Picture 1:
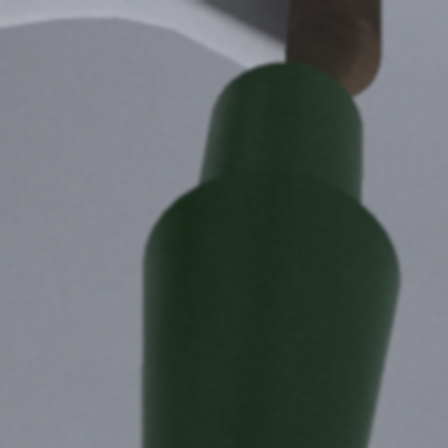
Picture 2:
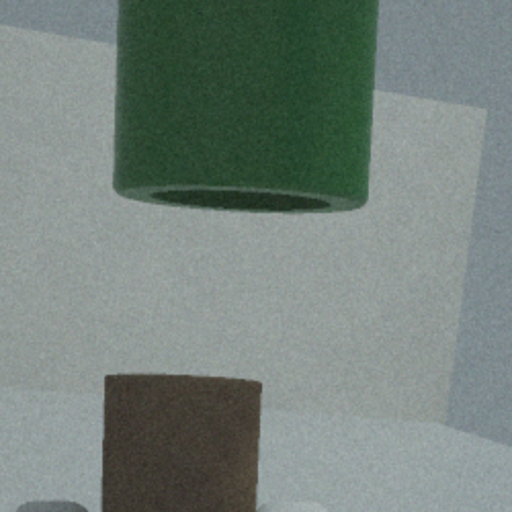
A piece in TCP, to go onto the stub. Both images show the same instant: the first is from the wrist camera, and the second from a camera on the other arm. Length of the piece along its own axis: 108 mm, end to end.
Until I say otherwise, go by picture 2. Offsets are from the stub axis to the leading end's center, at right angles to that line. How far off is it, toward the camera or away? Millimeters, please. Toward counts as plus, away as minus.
+3.7 mm
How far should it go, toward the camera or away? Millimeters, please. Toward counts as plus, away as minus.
-3.7 mm
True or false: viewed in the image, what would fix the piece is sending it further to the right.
False
